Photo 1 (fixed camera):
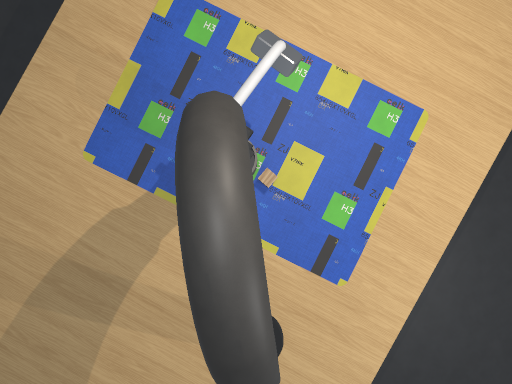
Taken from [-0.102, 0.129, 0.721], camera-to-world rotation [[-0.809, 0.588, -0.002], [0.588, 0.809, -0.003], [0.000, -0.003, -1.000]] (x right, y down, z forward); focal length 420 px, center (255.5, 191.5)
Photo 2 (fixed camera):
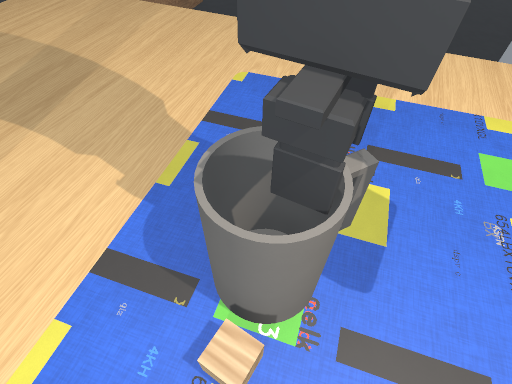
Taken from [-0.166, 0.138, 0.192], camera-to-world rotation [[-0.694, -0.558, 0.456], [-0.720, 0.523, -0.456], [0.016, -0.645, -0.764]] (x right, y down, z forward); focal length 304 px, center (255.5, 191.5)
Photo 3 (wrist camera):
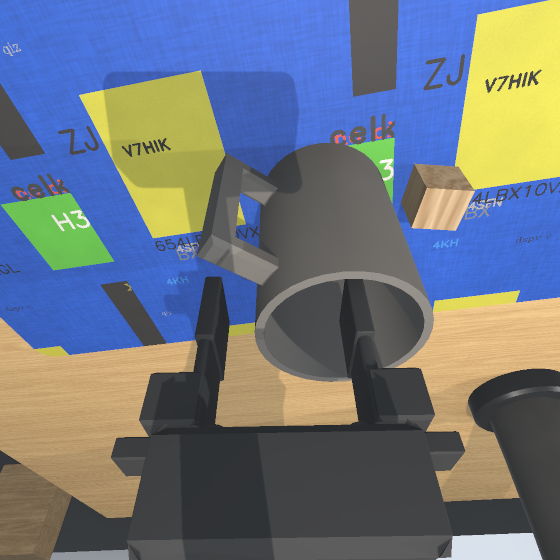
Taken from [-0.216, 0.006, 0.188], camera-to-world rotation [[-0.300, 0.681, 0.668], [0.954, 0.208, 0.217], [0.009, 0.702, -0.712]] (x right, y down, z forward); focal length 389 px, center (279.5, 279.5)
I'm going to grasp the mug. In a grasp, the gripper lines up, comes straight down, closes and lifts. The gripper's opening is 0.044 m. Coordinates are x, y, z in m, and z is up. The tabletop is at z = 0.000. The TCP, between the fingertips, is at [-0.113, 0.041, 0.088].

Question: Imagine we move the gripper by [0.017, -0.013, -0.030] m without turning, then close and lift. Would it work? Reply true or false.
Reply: true
